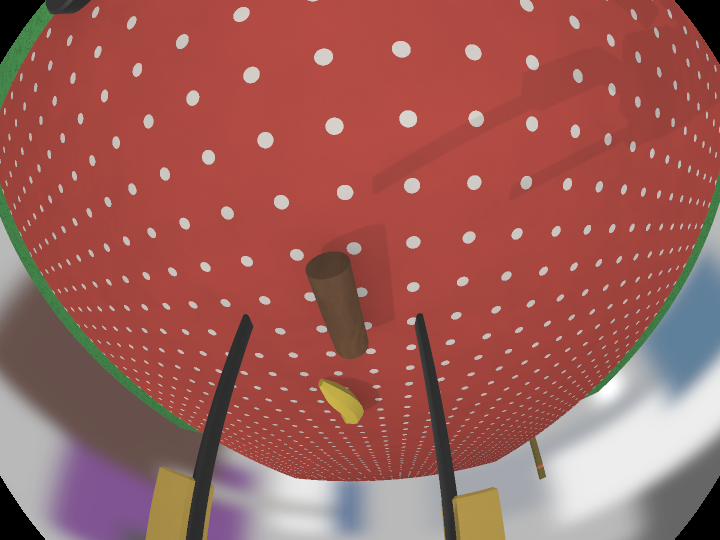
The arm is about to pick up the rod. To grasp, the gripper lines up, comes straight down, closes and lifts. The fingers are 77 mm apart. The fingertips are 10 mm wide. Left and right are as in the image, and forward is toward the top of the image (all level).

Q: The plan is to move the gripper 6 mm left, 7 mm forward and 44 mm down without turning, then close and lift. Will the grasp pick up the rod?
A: No
